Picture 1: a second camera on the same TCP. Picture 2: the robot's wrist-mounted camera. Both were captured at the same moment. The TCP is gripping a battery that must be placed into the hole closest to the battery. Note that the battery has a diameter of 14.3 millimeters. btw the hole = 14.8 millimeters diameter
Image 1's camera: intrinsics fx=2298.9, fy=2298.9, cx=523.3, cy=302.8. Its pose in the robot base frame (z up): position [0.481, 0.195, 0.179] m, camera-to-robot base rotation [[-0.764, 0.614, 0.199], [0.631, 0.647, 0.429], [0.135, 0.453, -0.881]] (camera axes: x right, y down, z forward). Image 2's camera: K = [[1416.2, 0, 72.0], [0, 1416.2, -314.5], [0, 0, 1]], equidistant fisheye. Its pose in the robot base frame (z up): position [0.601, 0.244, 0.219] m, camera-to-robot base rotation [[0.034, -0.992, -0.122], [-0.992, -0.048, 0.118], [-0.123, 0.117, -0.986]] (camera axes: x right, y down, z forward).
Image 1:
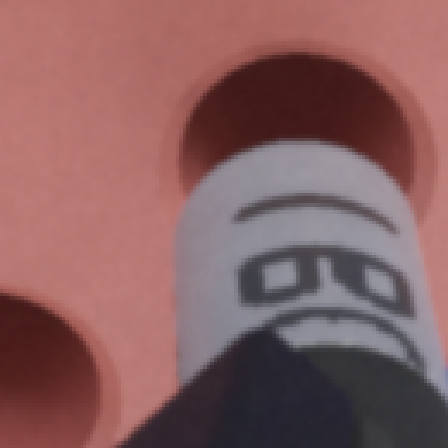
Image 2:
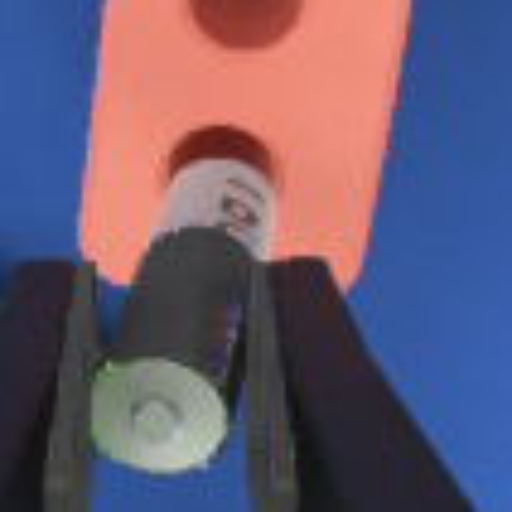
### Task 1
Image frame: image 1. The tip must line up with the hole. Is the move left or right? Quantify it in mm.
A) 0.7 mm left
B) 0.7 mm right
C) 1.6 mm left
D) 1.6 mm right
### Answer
B
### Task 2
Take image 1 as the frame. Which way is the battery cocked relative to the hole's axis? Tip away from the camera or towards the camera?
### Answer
towards
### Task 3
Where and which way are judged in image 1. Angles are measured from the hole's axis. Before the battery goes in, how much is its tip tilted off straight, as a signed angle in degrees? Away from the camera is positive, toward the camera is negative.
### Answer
-6°
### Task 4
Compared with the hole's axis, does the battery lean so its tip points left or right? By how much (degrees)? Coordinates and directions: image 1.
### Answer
0°
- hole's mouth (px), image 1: [298, 171]
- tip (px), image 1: [295, 246]
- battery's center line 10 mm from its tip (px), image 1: [307, 341]
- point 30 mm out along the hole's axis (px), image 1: [327, 409]
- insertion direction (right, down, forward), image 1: [-0.13, -0.45, 0.88]
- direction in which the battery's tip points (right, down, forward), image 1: [-0.15, -0.55, 0.82]
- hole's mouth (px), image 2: [220, 179]
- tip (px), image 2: [220, 208]
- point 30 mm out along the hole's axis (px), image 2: [213, 294]
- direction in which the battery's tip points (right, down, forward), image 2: [0.21, -0.05, 0.98]
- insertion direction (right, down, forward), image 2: [0.12, -0.12, 0.99]
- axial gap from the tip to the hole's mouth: 10.0 mm
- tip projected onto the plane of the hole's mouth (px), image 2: [222, 174]
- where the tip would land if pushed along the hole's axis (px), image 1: [287, 176]
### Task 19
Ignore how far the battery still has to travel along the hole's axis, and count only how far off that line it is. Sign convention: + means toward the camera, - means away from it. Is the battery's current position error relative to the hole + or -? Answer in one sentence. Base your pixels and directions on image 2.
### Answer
The error is +.
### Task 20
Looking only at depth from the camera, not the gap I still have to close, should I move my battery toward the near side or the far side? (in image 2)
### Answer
Toward the far side.
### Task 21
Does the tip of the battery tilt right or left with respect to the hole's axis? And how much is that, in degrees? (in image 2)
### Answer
5° right
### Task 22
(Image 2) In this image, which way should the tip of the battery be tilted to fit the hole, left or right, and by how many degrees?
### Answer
Left, 5 degrees
